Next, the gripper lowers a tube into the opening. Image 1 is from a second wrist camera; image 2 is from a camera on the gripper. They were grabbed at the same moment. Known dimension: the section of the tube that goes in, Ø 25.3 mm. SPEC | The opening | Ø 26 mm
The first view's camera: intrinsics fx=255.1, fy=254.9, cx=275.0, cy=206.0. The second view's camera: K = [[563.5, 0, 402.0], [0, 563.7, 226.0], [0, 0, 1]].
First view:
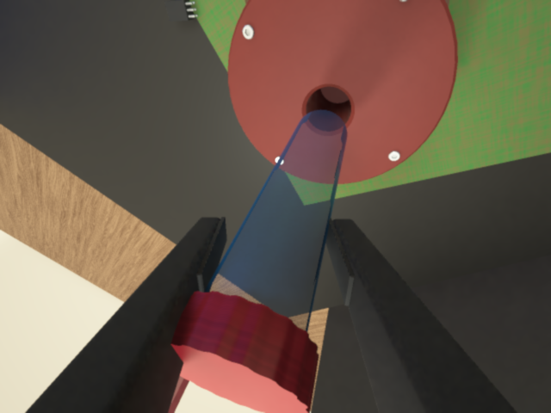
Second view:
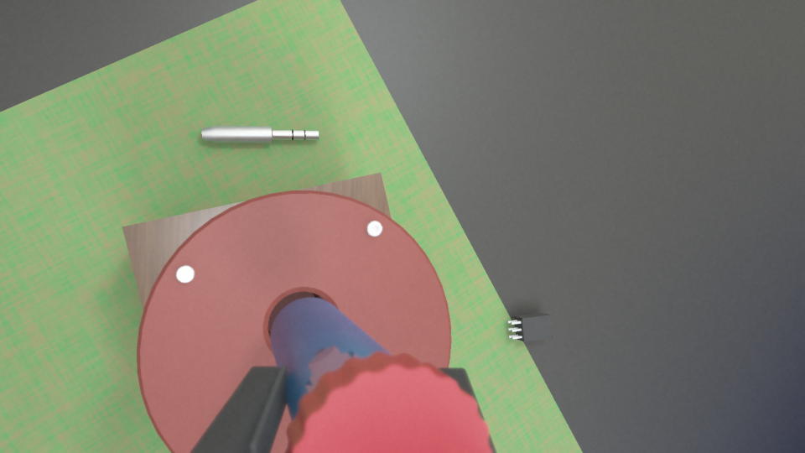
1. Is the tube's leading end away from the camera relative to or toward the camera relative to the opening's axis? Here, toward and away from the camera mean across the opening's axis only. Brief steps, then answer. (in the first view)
Tip at [321, 134], opening at [327, 111]
Gap along the axis ≈ 26.2 mm
Pushed straight in, it lands at [329, 113]
Its miss has a component of 1.3 px away from the camera
Scale that way ≈ 1.75 px/mm
Offset = 1.3 / 1.75 = 0.7 mm
Final answer: away
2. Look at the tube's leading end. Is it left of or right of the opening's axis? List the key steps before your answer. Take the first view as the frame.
Tip at [321, 134], opening at [327, 111]
Gap along the axis ≈ 26.2 mm
Pushed straight in, it lands at [329, 113]
Its miss has a component of 2.7 px right
Scale that way ≈ 1.75 px/mm
Offset = 2.7 / 1.75 = 1.5 mm
Final answer: right
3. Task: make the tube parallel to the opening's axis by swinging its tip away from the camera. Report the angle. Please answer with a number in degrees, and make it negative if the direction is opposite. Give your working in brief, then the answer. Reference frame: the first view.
If it were straight, the tube would be seen about 28° from end-on
It's seen about 26° from end-on
Its tail end leans 28 - 26 = 2° toward the camera, so its tip points away from the camera
Final answer: -2
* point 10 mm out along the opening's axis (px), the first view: [324, 118]
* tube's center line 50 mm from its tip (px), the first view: [298, 194]
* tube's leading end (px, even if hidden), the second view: [308, 334]
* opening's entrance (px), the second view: [303, 326]
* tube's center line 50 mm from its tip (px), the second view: [332, 371]
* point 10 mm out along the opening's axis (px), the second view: [306, 330]
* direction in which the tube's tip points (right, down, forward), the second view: [-0.28, 0.00, 0.96]
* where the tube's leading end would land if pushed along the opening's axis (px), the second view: [299, 323]
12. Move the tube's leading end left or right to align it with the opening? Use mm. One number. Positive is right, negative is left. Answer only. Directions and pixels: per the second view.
1.3
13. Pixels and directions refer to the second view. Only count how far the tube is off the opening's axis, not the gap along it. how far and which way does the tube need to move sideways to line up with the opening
1.3 mm right
